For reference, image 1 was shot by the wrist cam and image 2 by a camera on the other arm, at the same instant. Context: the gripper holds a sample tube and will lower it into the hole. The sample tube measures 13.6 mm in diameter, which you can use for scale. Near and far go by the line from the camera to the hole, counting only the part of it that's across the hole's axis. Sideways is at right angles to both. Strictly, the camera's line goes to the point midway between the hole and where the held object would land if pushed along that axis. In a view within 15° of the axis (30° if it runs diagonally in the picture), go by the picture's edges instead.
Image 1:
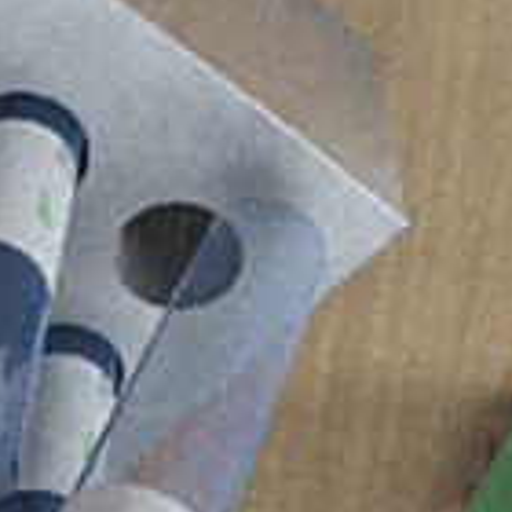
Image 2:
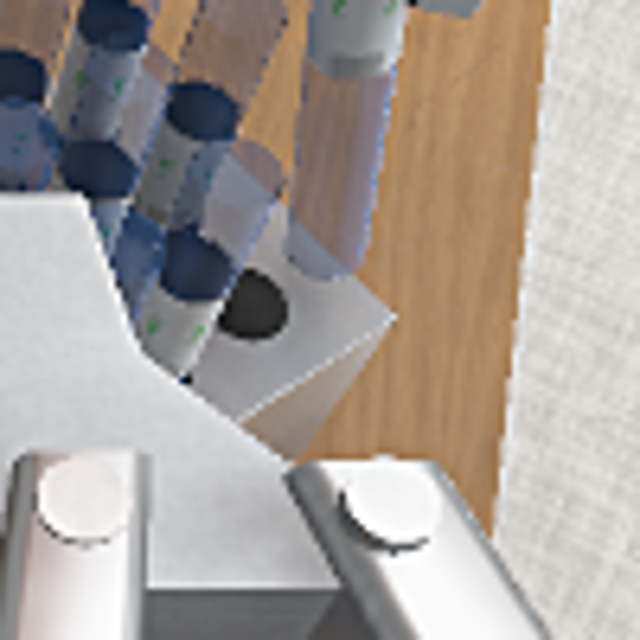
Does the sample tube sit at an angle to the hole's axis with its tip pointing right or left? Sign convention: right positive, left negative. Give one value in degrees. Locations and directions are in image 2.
14
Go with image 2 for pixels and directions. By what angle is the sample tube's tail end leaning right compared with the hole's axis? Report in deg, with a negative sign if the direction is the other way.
-14
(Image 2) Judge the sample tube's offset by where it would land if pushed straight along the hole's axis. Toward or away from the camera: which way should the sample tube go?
Toward the camera
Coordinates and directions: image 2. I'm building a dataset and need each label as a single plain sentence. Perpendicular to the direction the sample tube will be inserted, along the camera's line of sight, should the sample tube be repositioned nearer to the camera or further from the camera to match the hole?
It should be repositioned nearer to the camera.
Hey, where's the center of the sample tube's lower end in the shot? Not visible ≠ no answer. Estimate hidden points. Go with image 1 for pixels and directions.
[268, 246]
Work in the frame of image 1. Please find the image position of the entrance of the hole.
[177, 257]
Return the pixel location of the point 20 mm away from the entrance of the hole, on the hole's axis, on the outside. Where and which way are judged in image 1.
[171, 353]
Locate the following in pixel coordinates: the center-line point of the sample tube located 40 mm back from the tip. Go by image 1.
[167, 467]
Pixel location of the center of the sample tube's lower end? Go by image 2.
[324, 253]
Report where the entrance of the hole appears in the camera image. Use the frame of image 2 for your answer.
[244, 303]
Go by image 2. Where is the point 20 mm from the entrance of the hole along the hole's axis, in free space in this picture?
[278, 240]
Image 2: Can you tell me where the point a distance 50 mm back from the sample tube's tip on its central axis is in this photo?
[351, 50]
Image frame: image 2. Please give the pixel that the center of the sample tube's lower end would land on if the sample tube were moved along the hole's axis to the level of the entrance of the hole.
[306, 283]
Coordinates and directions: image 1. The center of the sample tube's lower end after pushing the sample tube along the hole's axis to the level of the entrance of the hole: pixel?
[267, 204]
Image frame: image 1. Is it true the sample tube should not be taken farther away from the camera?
No
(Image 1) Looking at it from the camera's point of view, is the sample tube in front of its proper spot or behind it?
front
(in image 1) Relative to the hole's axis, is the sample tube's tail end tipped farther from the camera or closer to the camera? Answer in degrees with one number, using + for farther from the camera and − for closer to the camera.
-1
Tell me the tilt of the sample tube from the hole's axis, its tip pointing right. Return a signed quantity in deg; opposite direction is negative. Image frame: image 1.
14
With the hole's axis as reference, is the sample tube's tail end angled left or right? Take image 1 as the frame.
Left
